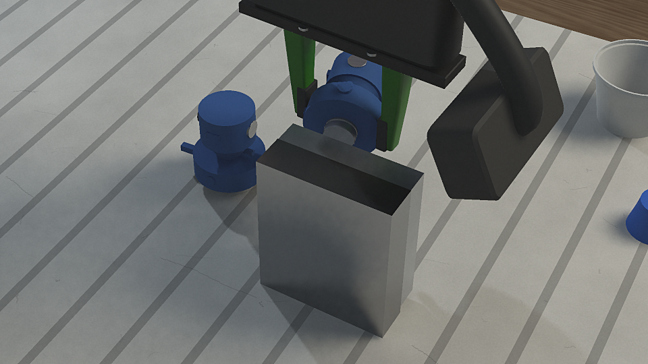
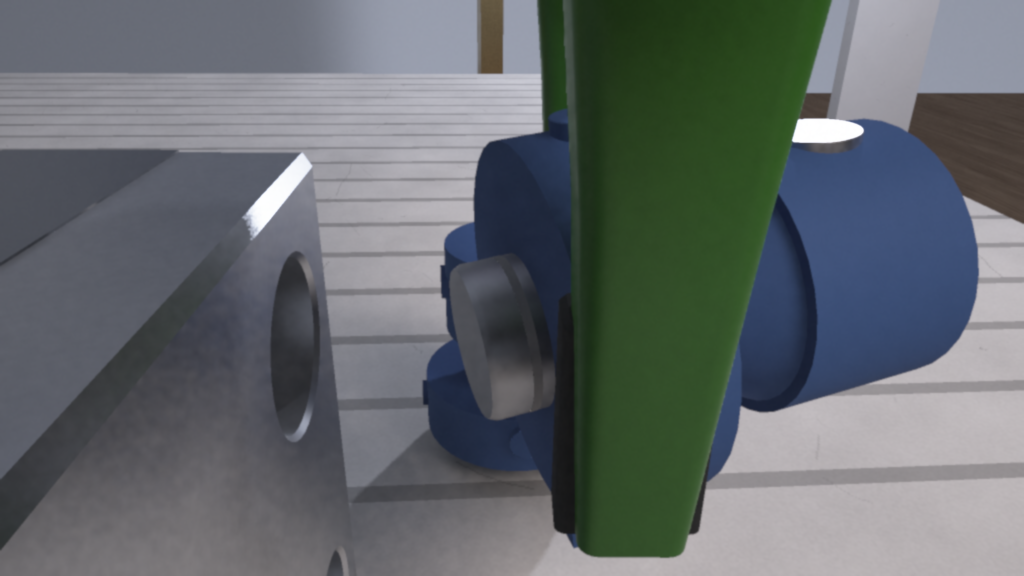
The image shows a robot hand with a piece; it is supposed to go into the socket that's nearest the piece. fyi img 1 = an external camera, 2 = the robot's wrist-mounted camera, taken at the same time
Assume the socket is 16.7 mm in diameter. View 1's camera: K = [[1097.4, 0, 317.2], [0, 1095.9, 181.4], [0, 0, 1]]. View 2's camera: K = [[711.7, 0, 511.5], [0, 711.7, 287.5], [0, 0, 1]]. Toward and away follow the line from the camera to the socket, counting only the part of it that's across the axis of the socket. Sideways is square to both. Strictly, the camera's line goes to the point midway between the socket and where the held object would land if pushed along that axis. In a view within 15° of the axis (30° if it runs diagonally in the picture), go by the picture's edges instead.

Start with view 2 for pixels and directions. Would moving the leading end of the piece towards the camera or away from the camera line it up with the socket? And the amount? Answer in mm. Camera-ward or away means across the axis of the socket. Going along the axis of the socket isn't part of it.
0.4 mm towards
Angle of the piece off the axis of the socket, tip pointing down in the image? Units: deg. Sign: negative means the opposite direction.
+13
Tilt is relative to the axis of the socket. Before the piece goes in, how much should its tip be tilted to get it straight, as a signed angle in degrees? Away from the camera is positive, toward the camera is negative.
+10°
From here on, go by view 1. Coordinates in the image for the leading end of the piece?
[338, 138]
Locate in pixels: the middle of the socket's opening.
[321, 158]
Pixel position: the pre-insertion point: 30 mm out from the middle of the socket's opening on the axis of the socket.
[353, 121]
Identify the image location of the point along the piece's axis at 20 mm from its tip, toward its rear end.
[348, 108]
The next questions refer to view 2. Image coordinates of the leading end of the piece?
[469, 344]
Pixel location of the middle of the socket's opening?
[298, 345]
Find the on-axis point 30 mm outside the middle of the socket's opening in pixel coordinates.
[614, 342]
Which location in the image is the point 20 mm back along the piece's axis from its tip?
[657, 298]
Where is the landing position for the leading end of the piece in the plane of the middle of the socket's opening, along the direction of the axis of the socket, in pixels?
[299, 345]
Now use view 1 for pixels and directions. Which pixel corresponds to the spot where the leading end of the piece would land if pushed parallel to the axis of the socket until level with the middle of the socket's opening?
[320, 158]
